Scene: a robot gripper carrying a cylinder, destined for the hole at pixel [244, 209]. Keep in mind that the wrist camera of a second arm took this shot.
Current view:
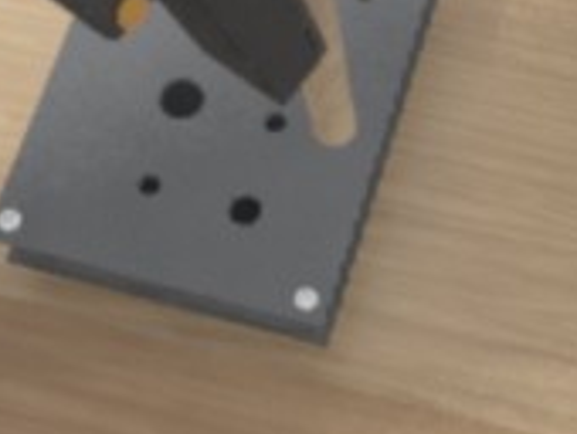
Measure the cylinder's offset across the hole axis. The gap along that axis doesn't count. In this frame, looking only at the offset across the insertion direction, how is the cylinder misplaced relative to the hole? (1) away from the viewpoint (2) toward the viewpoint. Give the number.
2
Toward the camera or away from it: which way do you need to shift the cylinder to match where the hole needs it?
Away
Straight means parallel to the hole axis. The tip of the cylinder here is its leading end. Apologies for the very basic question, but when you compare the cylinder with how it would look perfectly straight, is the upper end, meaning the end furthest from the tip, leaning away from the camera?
Yes
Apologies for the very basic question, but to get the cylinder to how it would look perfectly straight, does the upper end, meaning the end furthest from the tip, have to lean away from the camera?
No
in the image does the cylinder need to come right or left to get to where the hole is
left
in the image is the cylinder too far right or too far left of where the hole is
too far right
